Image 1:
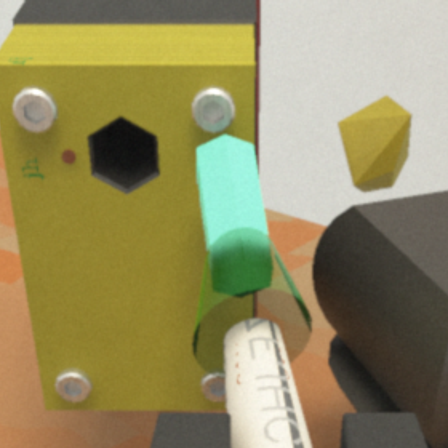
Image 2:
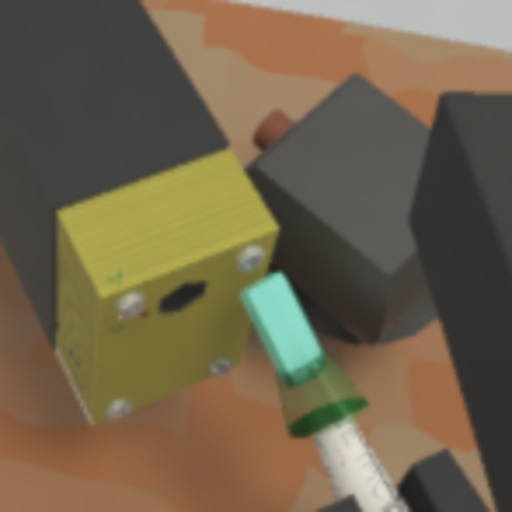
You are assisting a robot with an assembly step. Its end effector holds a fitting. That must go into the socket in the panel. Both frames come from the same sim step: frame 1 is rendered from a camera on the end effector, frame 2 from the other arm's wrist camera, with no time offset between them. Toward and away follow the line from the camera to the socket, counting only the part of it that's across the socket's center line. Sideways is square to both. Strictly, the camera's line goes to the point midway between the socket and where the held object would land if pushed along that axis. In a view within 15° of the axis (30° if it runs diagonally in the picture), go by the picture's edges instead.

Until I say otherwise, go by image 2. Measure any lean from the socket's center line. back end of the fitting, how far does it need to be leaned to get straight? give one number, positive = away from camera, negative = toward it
-29.6°

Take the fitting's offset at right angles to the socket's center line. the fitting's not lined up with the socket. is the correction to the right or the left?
to the left

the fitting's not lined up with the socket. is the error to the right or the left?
to the right
